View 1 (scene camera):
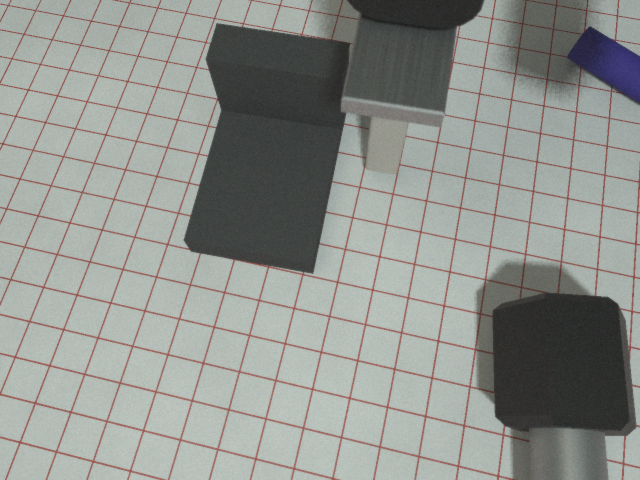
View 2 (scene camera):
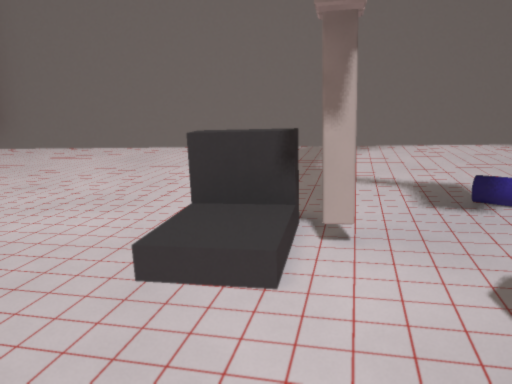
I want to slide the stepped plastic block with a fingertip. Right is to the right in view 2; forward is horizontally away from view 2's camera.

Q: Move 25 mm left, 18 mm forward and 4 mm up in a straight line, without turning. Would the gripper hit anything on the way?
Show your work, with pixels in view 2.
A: Path of the gripper's tip: (338, 222) to (279, 204)
Height above the table: 9 mm to 14 mm
After 15 mm, a finger hits the stepped plastic block at (293, 212).
Answer: Yes.
